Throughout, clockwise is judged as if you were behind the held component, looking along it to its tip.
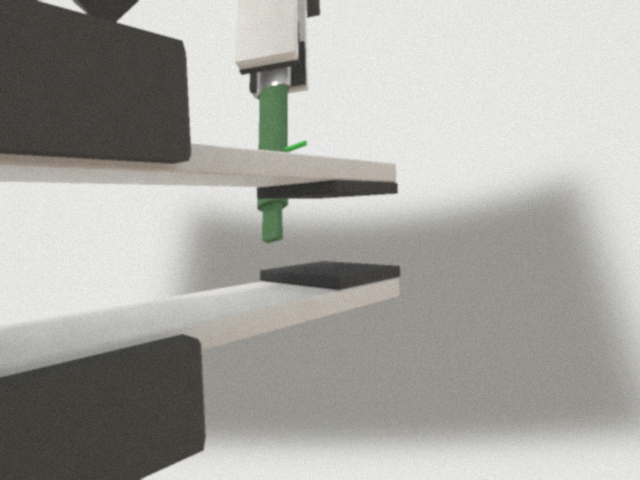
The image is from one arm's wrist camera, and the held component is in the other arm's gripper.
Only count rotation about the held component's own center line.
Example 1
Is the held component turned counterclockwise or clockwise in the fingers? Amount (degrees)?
clockwise, 20°
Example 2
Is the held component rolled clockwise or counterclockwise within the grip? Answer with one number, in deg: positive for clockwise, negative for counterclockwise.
20
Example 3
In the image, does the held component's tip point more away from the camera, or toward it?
toward
